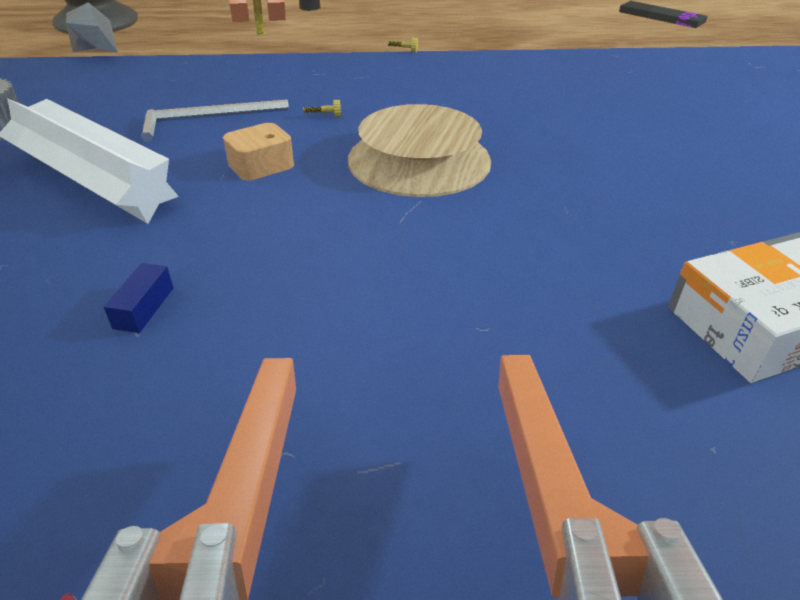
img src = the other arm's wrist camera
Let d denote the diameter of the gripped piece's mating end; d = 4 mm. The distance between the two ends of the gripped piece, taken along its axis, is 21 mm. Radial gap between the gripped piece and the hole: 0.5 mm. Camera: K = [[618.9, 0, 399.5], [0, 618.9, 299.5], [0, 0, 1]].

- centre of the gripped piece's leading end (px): [260, 33]
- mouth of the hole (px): [269, 136]
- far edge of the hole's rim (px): [269, 134]
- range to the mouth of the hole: 31.7 cm
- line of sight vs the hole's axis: 65°
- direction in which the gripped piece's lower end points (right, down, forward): [-0.03, 0.76, 0.65]
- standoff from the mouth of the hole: 38 mm
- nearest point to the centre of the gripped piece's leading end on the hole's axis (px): [258, 57]
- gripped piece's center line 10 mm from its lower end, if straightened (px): [257, 12]
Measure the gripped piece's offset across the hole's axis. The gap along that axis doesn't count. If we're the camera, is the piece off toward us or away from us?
away from us
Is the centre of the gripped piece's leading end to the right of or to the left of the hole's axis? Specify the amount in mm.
right, 2 mm
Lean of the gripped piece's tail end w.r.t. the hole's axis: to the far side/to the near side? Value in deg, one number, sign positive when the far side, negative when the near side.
-1
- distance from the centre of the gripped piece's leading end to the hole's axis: 34 mm
